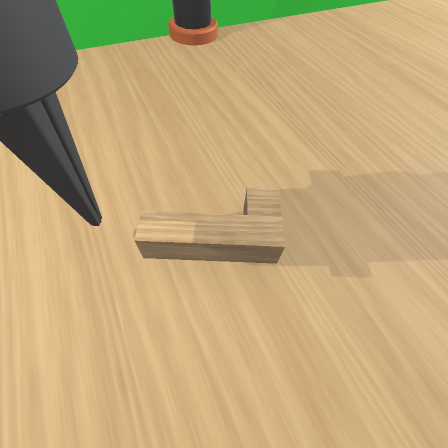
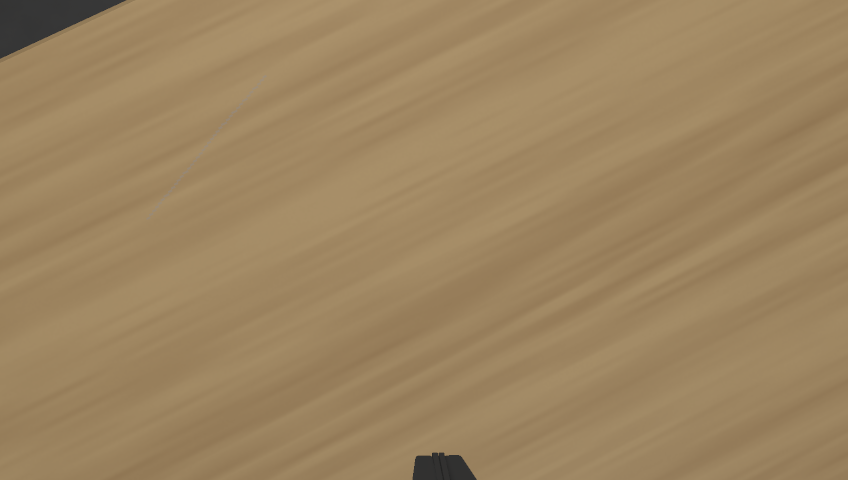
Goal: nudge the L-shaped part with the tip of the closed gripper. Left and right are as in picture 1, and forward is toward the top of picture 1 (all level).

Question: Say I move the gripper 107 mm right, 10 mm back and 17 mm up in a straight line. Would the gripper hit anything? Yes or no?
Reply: Yes
